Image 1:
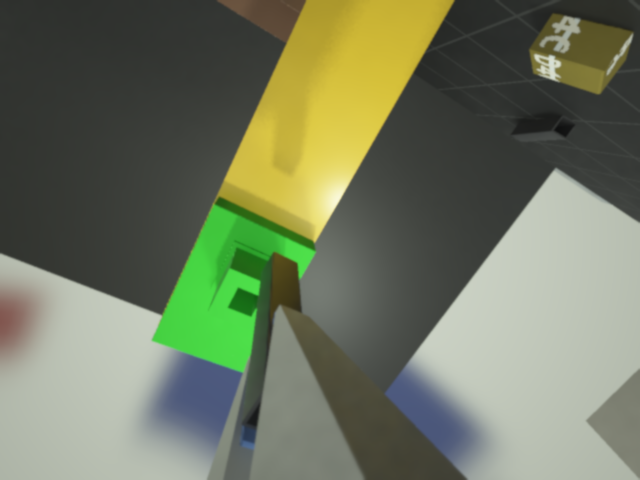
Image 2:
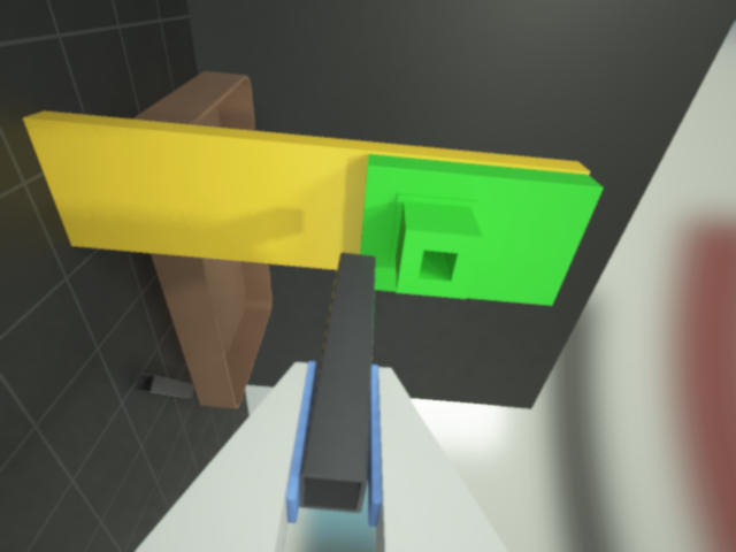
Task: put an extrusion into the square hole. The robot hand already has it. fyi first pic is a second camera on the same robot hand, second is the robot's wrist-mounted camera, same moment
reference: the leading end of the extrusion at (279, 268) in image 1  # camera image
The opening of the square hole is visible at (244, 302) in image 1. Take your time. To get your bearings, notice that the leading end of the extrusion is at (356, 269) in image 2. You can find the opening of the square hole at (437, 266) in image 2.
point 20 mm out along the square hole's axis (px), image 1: (238, 333)
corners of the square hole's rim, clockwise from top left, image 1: (238, 287), (262, 297), (251, 317), (227, 307)
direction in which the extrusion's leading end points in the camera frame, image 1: [-0.10, -0.37, 0.92]
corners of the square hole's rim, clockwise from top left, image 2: (423, 249), (458, 253), (451, 281), (418, 278)
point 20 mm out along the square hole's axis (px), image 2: (445, 306)
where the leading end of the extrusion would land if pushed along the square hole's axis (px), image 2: (358, 249)
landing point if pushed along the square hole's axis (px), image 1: (279, 255)
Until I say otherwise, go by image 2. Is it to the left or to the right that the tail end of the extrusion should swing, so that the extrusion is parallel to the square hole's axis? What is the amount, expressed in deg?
0.0 degrees
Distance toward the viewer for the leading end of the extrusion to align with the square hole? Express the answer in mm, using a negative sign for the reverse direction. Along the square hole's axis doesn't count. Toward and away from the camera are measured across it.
-7.5
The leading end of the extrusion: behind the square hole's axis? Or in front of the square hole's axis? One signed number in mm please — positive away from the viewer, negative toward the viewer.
-7.5
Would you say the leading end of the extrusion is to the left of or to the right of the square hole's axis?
left
